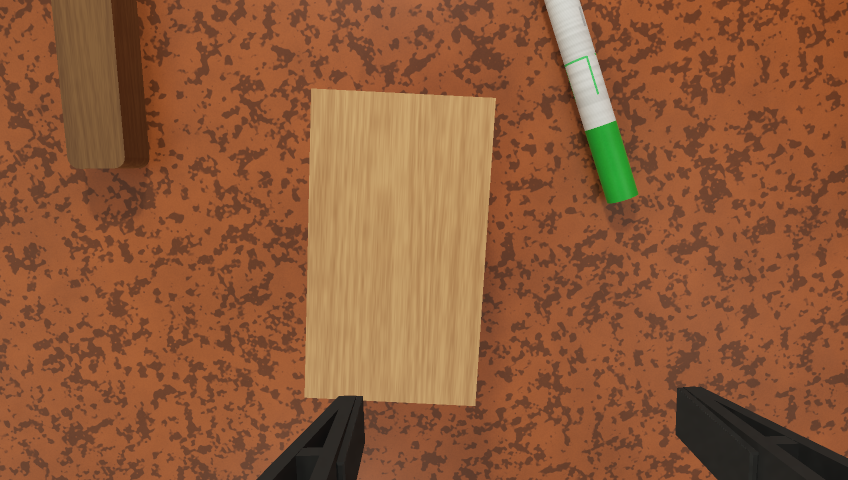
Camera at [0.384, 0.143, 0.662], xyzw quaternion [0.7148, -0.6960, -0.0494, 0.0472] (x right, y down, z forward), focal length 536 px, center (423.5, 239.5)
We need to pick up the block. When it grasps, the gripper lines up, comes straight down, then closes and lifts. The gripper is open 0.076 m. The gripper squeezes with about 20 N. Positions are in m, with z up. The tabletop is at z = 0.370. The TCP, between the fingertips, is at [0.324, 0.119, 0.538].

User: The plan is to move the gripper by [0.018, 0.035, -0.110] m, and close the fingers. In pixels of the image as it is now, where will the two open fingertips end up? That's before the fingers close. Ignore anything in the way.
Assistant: [315, 262] and [486, 257]

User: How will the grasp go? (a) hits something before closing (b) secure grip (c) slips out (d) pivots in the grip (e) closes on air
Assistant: b

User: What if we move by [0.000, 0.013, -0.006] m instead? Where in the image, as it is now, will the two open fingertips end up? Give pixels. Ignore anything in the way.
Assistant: [317, 406] and [615, 399]

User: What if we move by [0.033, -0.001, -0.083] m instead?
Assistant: [392, 240] and [587, 235]

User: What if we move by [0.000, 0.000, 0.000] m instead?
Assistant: [365, 418] and [677, 410]
